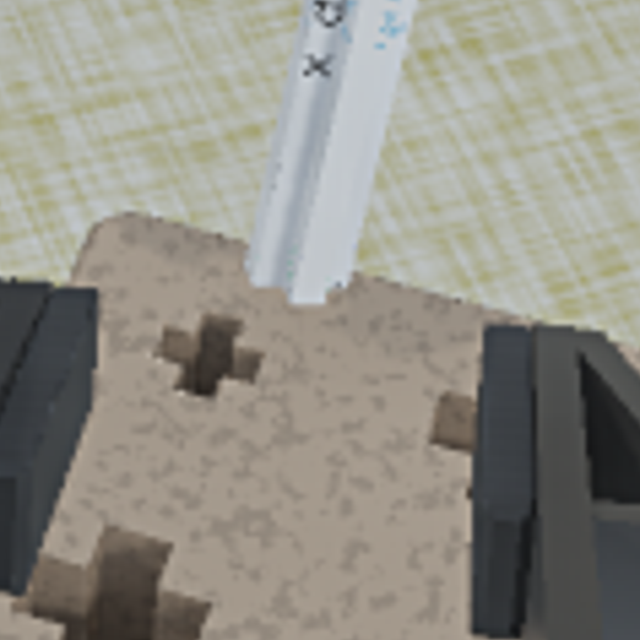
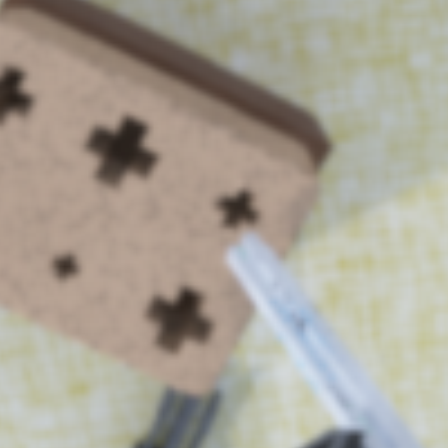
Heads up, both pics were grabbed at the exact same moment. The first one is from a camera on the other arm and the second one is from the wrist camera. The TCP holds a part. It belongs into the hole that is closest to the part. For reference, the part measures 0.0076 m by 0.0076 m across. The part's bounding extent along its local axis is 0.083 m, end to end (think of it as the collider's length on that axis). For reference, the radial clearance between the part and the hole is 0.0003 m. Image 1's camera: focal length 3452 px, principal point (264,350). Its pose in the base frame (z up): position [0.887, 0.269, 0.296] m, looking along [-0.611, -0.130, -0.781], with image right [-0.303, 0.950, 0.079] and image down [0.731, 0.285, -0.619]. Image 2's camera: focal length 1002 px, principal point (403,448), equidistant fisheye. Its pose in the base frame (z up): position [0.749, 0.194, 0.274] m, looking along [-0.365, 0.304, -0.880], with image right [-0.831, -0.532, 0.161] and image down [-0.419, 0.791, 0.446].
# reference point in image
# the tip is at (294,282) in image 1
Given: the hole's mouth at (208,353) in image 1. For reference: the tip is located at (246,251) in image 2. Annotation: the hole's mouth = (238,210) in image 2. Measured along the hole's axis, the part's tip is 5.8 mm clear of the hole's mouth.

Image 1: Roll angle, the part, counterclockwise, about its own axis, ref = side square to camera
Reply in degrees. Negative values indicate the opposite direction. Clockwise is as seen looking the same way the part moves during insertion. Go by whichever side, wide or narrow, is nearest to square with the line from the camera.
20
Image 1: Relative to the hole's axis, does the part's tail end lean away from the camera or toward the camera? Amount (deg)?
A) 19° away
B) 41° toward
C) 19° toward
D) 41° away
A
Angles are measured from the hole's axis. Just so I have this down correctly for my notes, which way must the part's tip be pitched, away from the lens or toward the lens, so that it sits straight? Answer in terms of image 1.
Away
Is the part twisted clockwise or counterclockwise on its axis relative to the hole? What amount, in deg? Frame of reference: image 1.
Counterclockwise, 26°
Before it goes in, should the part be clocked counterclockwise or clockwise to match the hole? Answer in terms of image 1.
clockwise
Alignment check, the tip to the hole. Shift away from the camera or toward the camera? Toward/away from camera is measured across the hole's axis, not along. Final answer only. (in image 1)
Toward
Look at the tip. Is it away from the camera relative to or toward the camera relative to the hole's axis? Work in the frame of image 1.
Away
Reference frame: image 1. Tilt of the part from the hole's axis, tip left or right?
Left
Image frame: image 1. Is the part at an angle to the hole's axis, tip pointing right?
No
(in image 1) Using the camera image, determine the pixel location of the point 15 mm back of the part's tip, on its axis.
(333,112)
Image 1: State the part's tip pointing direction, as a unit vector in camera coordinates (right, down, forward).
[-0.19, 0.83, 0.53]
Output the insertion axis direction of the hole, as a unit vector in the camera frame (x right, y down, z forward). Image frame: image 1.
[-0.08, 0.62, 0.78]
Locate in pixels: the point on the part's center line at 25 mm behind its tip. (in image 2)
(292,314)
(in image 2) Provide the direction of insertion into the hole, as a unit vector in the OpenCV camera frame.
[-0.16, -0.45, 0.88]
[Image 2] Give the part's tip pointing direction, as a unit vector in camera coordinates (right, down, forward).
[-0.43, -0.57, 0.70]
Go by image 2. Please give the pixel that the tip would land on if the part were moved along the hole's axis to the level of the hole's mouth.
(245,243)
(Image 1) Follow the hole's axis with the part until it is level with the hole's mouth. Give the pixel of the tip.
(288,329)
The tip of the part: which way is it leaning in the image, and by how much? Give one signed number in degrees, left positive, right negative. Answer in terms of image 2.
16°
